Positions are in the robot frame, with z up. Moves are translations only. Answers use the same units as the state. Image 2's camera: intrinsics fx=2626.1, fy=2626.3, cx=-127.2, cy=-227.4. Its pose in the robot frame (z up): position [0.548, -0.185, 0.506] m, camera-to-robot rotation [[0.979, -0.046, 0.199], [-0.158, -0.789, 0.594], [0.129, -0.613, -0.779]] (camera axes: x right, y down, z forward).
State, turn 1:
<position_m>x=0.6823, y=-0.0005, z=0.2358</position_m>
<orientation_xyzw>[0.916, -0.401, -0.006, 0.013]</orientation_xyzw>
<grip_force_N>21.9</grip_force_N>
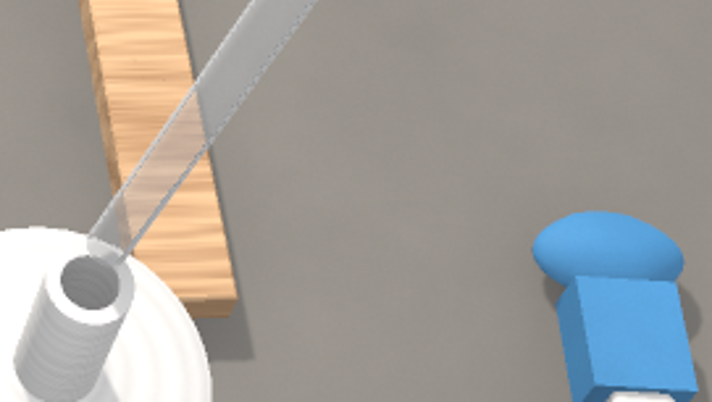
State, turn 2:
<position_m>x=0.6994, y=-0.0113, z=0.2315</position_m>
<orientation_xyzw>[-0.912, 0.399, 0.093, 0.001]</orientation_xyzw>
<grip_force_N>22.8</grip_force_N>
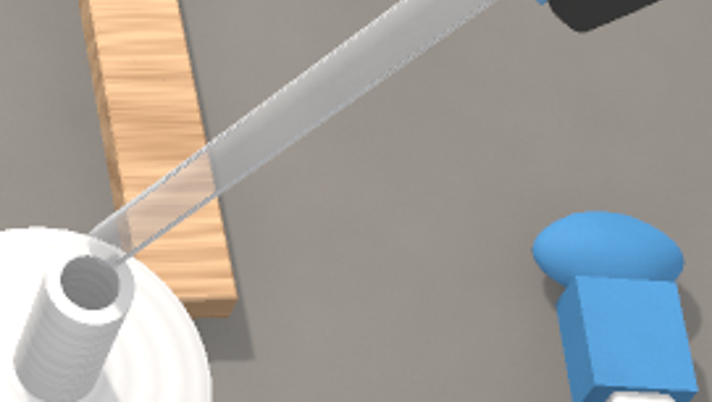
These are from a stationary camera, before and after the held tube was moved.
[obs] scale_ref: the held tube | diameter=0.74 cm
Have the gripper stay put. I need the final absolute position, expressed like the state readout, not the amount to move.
x=0.6994, y=-0.0113, z=0.2315
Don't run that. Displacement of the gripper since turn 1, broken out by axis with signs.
x=0.0171, y=-0.0108, z=-0.0043
